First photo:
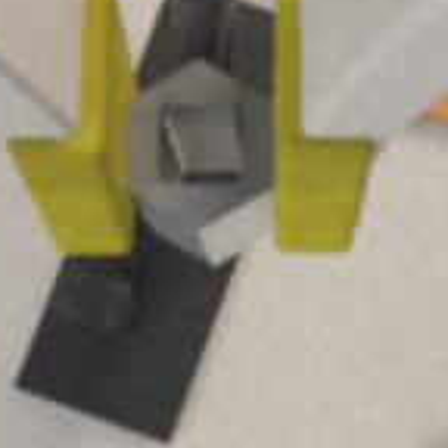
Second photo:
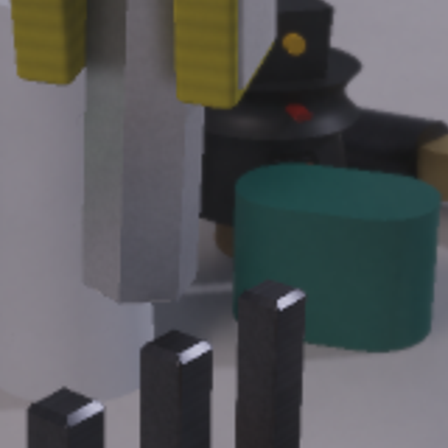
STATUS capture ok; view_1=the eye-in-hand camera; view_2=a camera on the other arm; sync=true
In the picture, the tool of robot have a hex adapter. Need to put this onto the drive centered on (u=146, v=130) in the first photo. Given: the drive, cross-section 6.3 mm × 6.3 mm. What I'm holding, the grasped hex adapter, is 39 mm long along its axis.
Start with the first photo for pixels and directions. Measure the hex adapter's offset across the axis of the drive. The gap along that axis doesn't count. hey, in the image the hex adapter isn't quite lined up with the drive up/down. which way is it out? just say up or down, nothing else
down
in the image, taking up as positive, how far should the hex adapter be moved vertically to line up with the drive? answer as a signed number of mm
+8.2 mm
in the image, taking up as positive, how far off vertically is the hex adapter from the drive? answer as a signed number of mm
-8.2 mm
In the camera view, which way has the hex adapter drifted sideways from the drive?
To the right
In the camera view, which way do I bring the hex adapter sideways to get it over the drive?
To the left
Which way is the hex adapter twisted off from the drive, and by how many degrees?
Counterclockwise, 20°
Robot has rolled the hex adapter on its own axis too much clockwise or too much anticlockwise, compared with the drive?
anticlockwise
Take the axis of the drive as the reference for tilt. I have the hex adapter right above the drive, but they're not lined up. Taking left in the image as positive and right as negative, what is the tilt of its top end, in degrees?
2°
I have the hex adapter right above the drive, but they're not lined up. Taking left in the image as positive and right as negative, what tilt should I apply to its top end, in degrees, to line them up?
-2°
